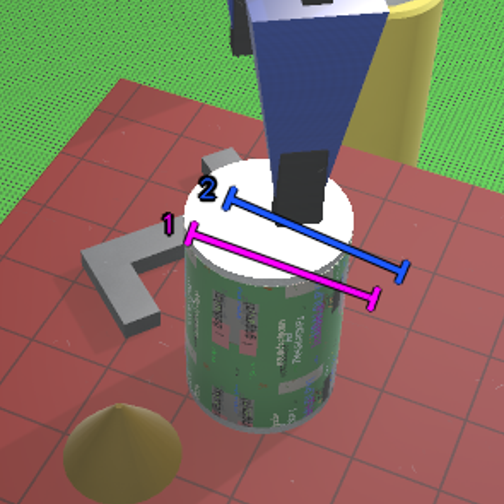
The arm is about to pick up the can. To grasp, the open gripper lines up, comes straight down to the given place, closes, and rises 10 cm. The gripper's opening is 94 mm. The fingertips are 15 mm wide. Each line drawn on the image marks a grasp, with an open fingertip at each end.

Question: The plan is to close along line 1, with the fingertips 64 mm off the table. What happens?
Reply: It's held firmly, and lifts cleanly.
